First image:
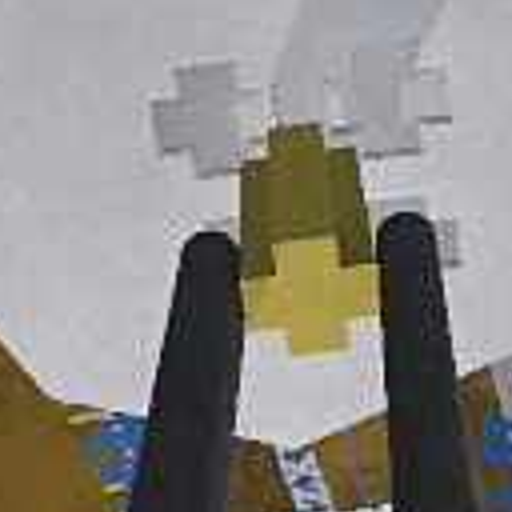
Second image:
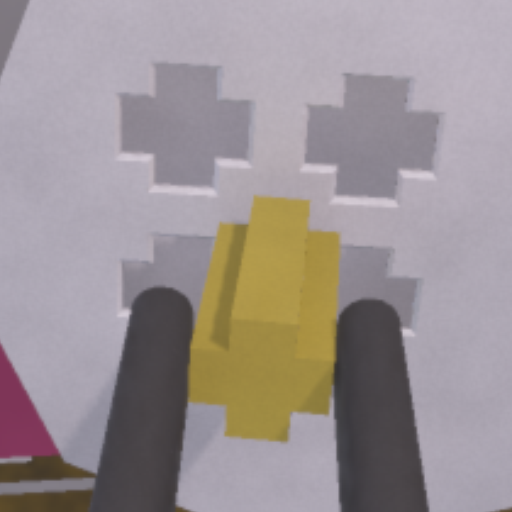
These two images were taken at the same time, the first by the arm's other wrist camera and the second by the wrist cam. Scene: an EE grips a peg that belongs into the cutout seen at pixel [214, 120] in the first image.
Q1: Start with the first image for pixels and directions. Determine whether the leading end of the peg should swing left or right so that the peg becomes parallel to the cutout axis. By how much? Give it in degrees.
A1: Right, 2.1 degrees
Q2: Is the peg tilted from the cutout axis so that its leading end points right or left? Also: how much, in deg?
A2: Left, 2.1 degrees
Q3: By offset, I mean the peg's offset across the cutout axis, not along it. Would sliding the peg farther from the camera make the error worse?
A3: Yes
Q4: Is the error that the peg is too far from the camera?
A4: Yes
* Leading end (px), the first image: (301, 176)
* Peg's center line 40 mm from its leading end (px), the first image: (311, 293)
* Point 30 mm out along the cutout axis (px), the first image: (203, 198)
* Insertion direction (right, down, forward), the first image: [0.01, -0.52, 0.85]
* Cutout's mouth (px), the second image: (354, 303)
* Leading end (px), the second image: (278, 252)
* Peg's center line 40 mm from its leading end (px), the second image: (261, 376)
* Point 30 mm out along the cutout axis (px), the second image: (358, 395)
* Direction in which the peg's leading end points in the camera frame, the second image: [0.09, -0.52, 0.85]
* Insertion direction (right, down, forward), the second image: [0.05, -0.52, 0.85]
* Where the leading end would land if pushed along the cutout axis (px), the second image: (278, 242)
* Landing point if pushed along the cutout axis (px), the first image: (301, 167)
